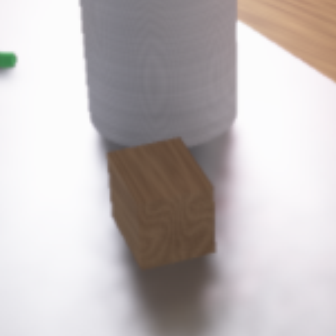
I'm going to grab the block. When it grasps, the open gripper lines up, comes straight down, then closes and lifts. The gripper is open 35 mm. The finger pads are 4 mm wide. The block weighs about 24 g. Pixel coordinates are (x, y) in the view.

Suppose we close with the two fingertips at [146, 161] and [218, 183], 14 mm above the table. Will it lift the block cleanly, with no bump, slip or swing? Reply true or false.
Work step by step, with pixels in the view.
Way in: clear.
The fingers overlap it by 17 mm from their tips.
They meet a corner or a slope.
That's too steep for friction to hold.
Answer: false
